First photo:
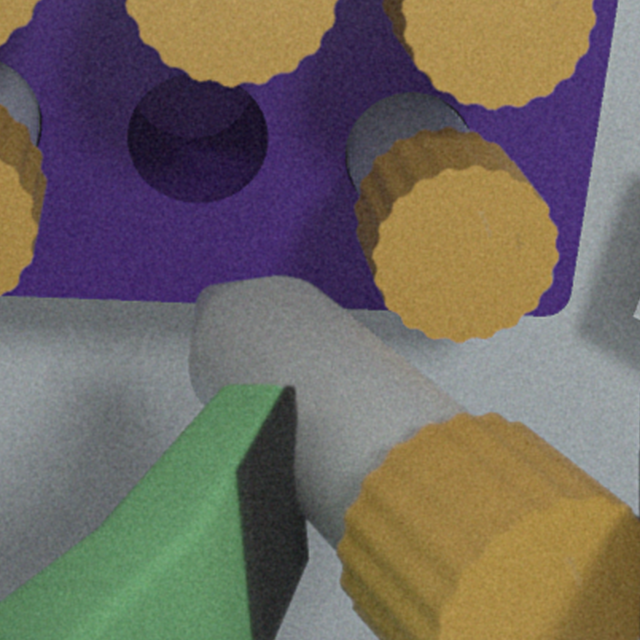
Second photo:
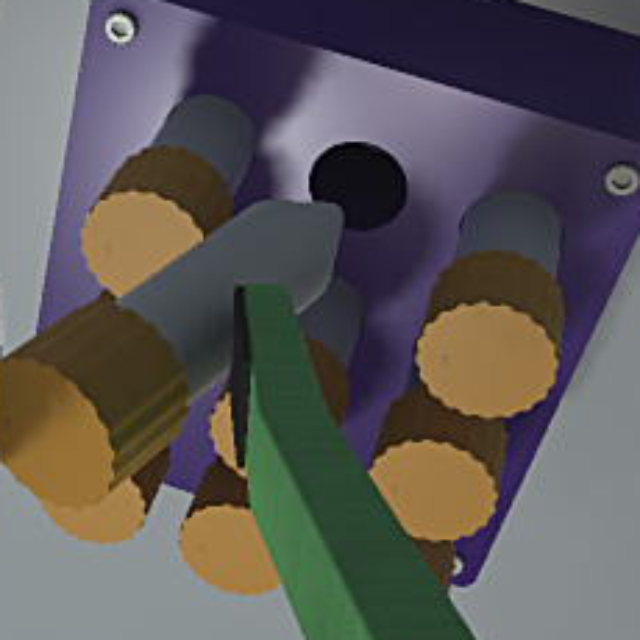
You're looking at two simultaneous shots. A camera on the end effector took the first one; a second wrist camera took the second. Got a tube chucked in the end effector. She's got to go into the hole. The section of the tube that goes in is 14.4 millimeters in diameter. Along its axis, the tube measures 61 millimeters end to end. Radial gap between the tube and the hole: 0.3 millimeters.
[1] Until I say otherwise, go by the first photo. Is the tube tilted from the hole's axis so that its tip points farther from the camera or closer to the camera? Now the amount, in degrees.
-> closer, 2°
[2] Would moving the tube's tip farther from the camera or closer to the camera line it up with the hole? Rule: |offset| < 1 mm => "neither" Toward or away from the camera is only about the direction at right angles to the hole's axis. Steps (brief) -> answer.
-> The first photo: tip at (214, 301), hole at (198, 139)
The second photo: tip at (331, 215), hole at (357, 186)
Let g be the gap along the axis, d the offset away from the first photo's camera, and s the offset to the right in the first photo
s ≈ -0.4 mm
In the first photo it looks 15.8 mm out along the axis: 0.27 g + 0.96 d = 15.8
In the second photo it looks 4.7 mm out along the axis: 0.48 g - 0.85 d + 0.21 s = 4.7
Solving: g = 26.1 mm, d = 9.1 mm
=> closer
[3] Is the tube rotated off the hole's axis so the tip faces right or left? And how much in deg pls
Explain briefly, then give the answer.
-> Tip at (214, 301)
50 mm back along its center line: (469, 542)
If it were straight, that would be at (246, 578)
The difference has a component of 229.1 px right
At about 14.73 px/mm, that's 229.1 / 14.73 = 15.6 mm
Its back end leans asin(15.6 / 50) = 18° that way, so its tip points left
=> left, 18°
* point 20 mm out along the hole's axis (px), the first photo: (205, 194)
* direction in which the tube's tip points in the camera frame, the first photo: [-0.59, -0.30, 0.75]
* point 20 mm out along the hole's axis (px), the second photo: (332, 252)
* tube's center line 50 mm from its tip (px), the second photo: (107, 386)
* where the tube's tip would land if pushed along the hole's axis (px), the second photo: (365, 132)
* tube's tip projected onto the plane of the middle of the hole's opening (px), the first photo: (204, 216)
